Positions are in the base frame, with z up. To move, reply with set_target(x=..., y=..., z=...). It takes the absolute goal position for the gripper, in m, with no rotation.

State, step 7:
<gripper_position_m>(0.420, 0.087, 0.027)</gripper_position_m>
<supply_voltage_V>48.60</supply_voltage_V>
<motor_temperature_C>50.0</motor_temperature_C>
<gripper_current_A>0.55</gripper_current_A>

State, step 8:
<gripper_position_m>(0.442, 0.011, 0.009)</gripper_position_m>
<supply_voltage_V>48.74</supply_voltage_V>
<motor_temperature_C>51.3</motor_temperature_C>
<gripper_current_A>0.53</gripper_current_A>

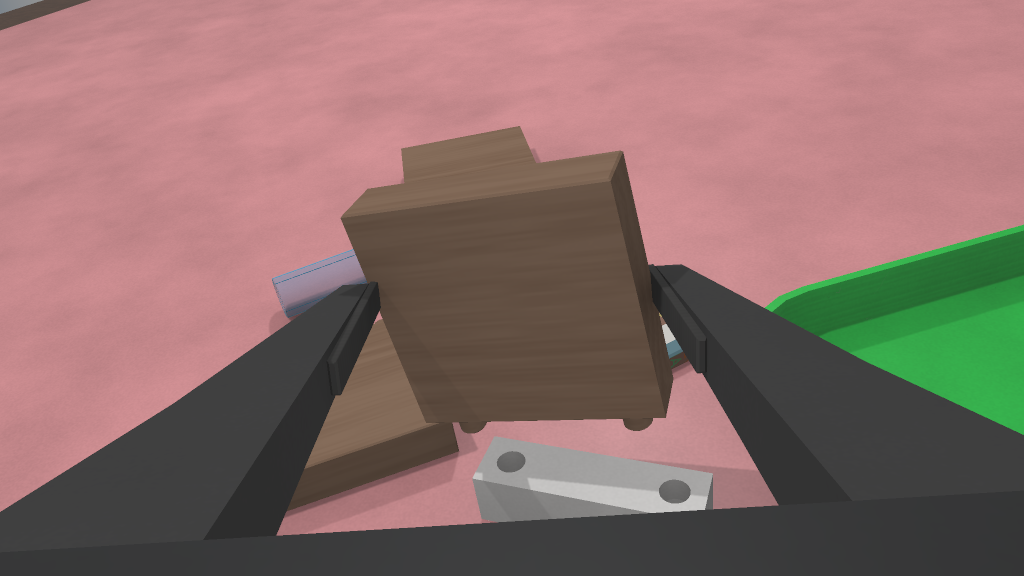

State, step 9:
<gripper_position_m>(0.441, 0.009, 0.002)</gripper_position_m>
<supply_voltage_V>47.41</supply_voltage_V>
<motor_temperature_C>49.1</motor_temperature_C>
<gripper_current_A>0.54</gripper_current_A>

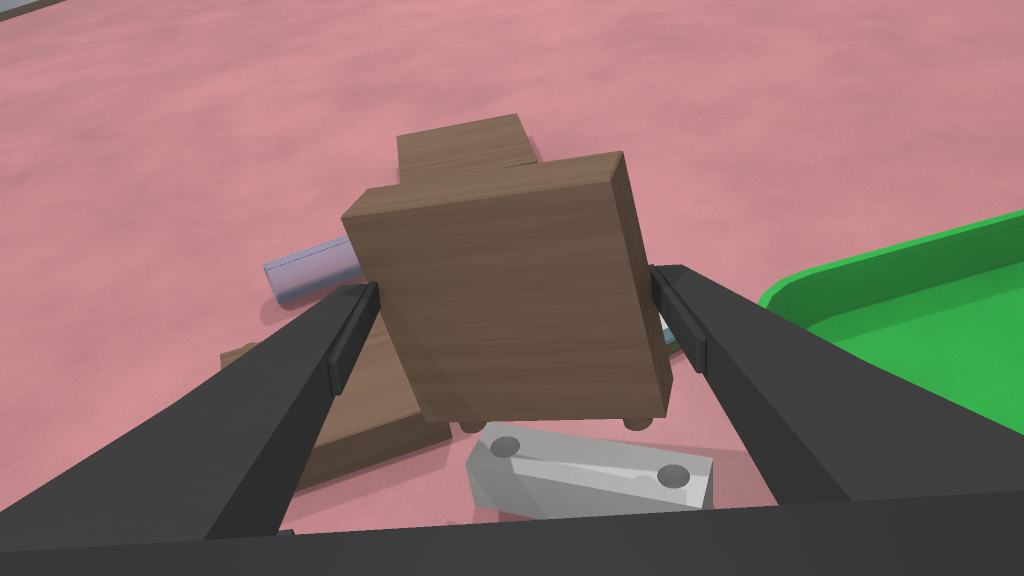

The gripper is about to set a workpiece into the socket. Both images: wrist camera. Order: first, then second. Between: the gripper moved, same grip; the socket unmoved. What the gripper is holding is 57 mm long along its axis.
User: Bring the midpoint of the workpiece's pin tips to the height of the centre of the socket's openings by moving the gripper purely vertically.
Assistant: set_target(x=0.441, y=0.009, z=-0.005)
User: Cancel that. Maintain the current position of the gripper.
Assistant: set_target(x=0.441, y=0.009, z=0.002)
